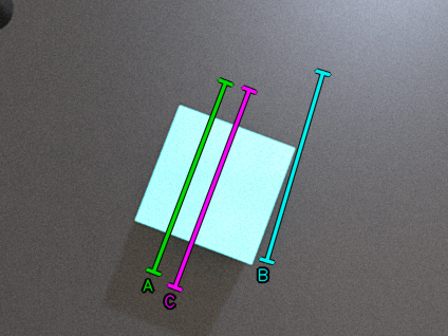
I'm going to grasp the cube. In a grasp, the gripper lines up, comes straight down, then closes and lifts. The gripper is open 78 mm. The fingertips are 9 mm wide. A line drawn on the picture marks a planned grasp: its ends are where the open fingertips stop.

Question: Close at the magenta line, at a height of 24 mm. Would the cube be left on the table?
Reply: No.
